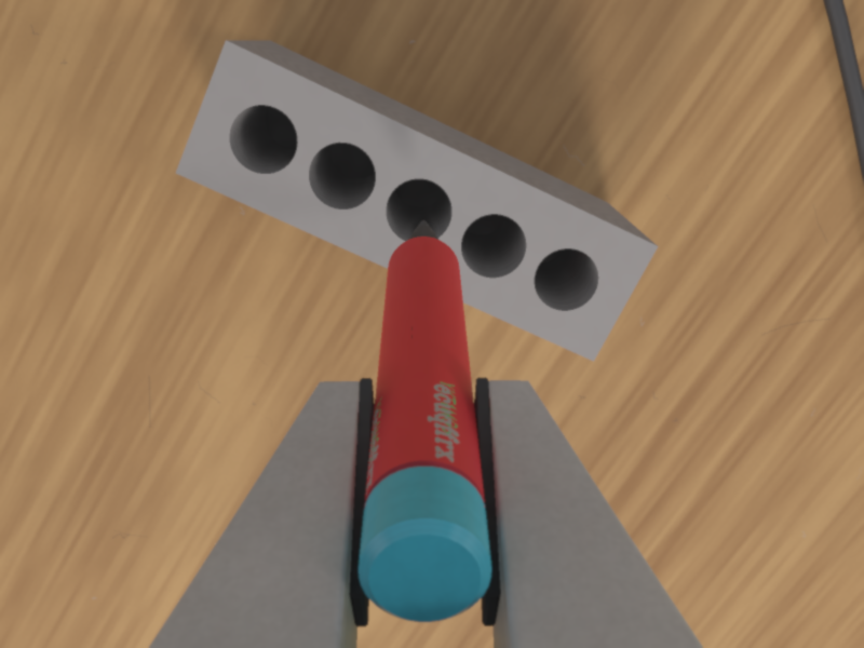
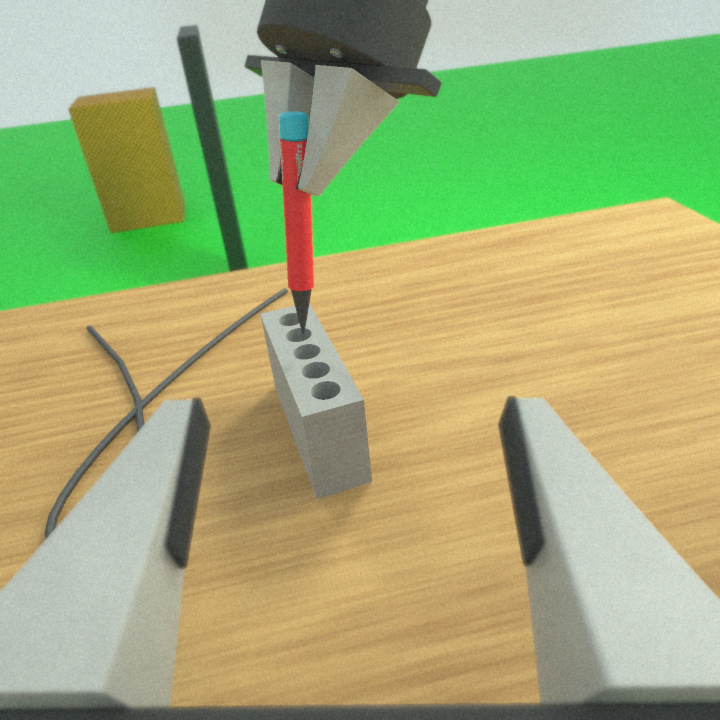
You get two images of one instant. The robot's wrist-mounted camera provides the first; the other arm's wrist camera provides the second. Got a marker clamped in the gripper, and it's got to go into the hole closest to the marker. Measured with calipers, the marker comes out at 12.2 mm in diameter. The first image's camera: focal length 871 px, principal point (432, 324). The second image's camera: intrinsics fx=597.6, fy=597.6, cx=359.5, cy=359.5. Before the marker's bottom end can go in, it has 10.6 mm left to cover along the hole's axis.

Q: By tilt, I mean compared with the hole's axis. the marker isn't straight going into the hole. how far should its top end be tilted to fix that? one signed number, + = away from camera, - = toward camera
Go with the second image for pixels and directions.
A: -4°

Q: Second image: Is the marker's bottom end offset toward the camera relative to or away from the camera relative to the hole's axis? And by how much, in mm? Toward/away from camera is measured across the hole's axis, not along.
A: Away, 1 mm

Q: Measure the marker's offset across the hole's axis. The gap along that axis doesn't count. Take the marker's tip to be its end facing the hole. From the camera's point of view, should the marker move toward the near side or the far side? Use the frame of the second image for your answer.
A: Toward the near side.

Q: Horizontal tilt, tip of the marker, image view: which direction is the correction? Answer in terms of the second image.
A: Right

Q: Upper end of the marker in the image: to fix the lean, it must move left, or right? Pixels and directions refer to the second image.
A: left
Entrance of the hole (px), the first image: (419, 211)
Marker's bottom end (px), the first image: (423, 223)
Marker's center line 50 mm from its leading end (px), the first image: (424, 334)
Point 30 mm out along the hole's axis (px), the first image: (418, 243)
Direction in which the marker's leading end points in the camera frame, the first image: [-0.01, -0.43, 0.91]
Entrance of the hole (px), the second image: (306, 351)
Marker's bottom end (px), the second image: (303, 332)
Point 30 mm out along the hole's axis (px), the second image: (298, 299)
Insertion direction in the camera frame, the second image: [0.08, 0.82, 0.57]
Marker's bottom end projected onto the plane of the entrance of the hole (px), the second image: (306, 350)
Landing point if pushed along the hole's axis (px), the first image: (423, 213)
